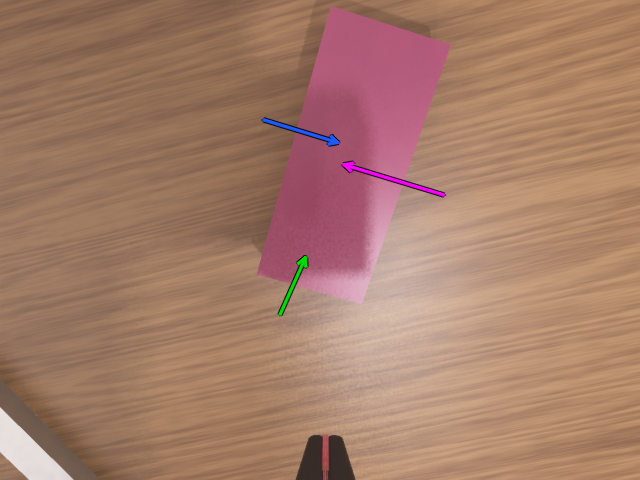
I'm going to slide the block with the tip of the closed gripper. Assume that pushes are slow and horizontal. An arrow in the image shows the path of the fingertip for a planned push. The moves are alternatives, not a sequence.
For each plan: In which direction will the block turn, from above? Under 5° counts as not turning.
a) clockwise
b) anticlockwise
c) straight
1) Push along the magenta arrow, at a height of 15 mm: c
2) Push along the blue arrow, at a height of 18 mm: a
